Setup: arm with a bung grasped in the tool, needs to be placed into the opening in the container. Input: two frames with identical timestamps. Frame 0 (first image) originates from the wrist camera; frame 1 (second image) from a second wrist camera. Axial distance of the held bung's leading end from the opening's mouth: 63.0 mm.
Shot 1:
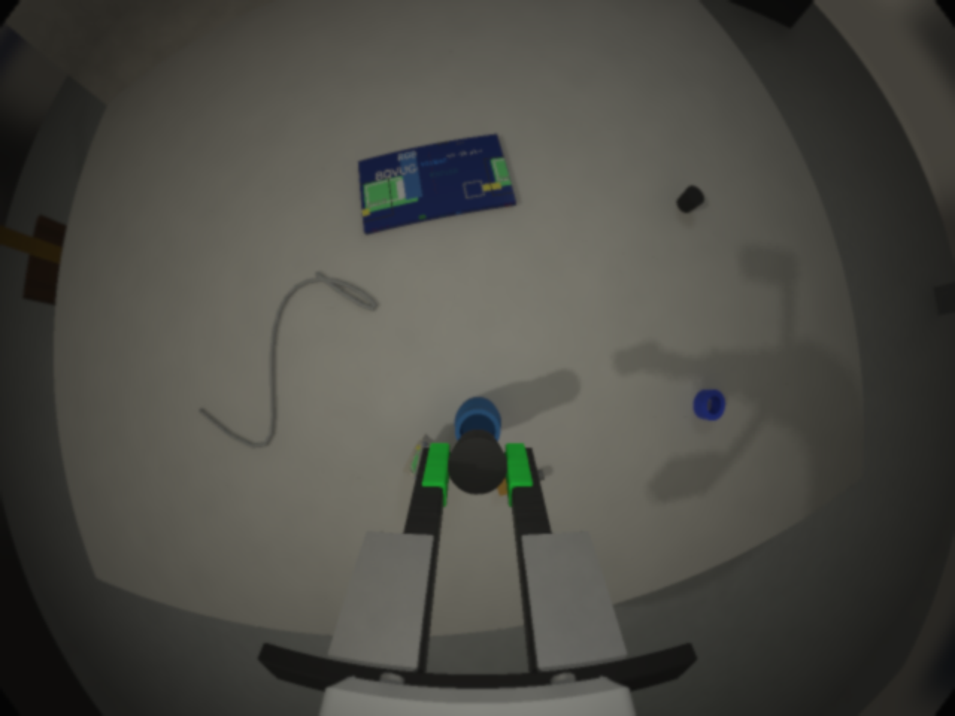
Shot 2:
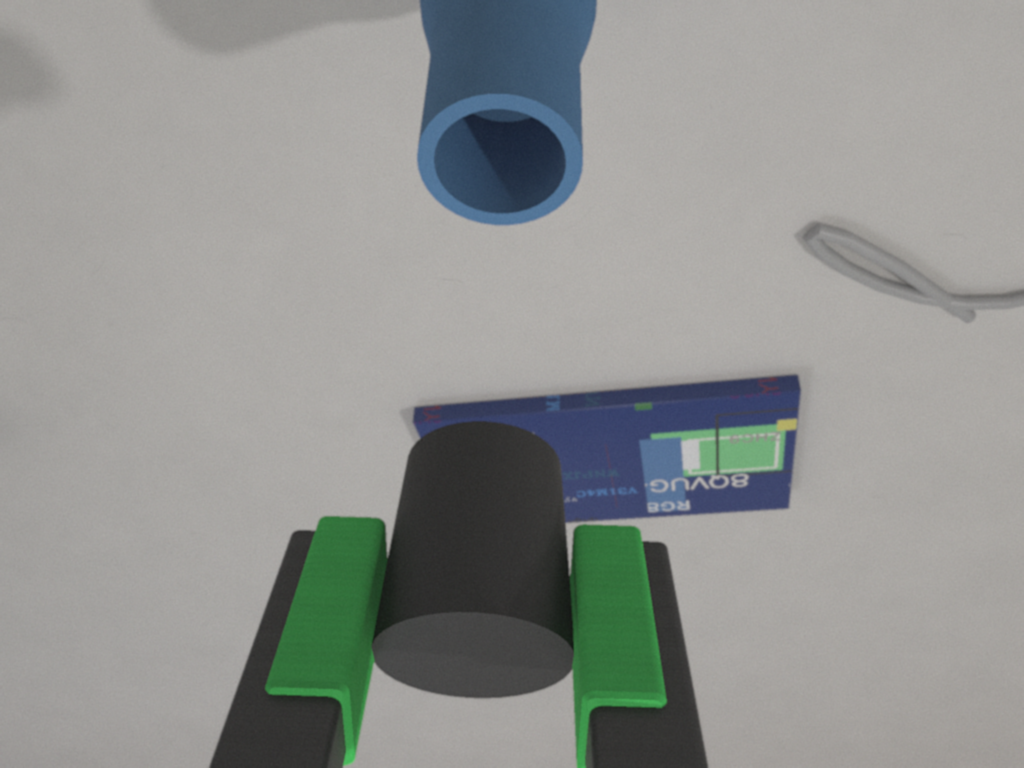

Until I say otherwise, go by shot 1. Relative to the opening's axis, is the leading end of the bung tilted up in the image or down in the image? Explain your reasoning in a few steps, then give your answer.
Leading end at [477, 450]
20 mm back along its center line: [477, 462]
If it were straight, that would be at [477, 460]
The difference has a component of 2.1 px down in the image
At about 2.33 px/mm, that's 2.1 / 2.33 = 0.9 mm
Its rear end leans asin(0.9 / 20) = 3° that way, so its leading end points up in the image
Answer: up
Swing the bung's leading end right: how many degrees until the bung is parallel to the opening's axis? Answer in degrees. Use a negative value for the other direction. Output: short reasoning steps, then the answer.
Leading end at [477, 450]
20 mm back along its center line: [477, 462]
If it were straight, that would be at [477, 460]
The difference has a component of 0.1 px right
At about 2.42 px/mm, that's 0.1 / 2.42 = 0.0 mm
Its rear end leans asin(0.0 / 20) = 0° that way
Answer: 0
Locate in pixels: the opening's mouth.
[477, 431]
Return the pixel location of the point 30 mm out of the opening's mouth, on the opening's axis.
[477, 439]
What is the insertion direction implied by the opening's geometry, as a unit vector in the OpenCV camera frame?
[0.00, 0.06, 1.00]
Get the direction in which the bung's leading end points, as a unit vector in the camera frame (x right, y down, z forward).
[0.00, 0.02, 1.00]
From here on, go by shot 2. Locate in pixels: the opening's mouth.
[499, 164]
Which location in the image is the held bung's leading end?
[484, 468]
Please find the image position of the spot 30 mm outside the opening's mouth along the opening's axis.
[493, 289]
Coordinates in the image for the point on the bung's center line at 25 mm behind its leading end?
[474, 641]
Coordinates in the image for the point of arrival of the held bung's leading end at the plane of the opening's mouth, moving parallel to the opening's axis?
[500, 163]
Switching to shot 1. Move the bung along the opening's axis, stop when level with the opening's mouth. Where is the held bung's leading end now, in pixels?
[477, 431]
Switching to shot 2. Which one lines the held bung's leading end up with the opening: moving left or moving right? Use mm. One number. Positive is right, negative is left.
0.0
